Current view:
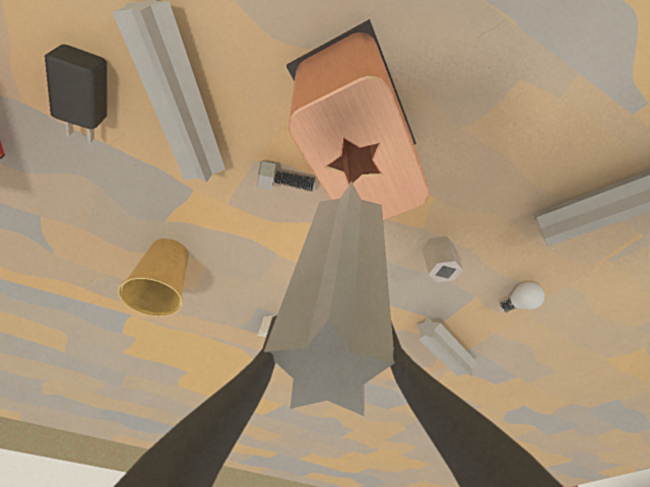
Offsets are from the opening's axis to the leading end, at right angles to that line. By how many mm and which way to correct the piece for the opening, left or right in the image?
5.0 mm right
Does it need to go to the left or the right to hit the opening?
right
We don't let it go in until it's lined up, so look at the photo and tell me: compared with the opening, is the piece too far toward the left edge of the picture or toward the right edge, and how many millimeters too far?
Toward the left edge, 5.0 mm
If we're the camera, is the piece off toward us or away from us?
away from us
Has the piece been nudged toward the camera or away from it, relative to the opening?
Away from it
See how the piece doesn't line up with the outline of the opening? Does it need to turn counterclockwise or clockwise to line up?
counterclockwise
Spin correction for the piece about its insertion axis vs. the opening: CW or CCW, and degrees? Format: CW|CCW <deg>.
CCW 27
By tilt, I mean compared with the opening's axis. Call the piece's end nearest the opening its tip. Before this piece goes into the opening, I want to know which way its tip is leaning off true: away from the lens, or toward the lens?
Away from the lens
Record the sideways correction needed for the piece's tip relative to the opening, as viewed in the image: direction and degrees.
Left, 4°
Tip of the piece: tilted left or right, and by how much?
Right by 4°
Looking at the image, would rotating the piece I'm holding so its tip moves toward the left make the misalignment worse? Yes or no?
No
